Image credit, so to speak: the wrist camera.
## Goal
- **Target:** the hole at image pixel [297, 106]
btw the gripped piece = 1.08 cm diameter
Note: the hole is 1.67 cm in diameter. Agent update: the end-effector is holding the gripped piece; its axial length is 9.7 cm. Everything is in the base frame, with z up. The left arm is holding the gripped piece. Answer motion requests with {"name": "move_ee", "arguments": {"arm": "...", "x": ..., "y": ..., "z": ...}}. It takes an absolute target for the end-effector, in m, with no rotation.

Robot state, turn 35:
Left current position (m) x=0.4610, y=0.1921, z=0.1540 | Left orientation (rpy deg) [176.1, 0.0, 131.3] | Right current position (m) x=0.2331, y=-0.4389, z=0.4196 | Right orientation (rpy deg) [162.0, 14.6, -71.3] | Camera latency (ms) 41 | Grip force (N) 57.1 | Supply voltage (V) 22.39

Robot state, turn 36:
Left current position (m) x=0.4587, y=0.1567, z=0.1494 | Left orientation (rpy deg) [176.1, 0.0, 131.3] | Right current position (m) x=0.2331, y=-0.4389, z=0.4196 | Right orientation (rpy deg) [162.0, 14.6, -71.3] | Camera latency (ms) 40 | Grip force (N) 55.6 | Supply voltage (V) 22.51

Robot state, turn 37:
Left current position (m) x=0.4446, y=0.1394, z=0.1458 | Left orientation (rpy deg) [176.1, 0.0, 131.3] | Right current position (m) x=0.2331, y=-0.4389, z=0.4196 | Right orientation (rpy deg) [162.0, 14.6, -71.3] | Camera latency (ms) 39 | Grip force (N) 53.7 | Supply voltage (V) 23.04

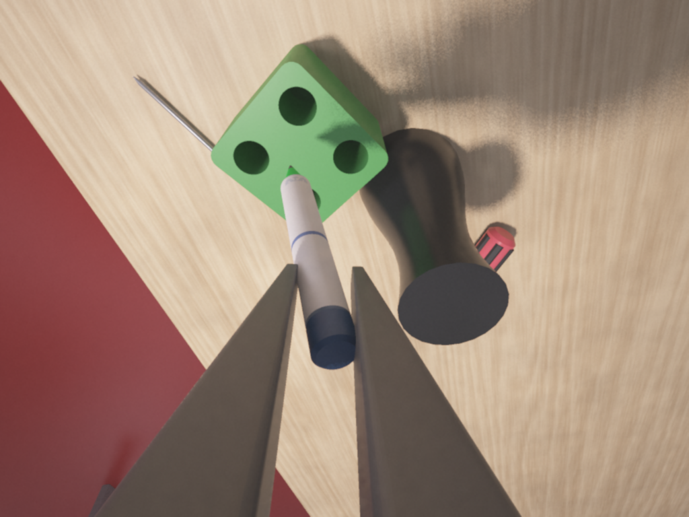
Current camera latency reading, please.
39 ms

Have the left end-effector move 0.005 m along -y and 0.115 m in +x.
{"name": "move_ee", "arguments": {"arm": "left", "x": 0.5596, "y": 0.1344, "z": 0.1458}}

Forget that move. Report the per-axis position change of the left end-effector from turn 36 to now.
x=-0.0141, y=-0.0173, z=-0.0036
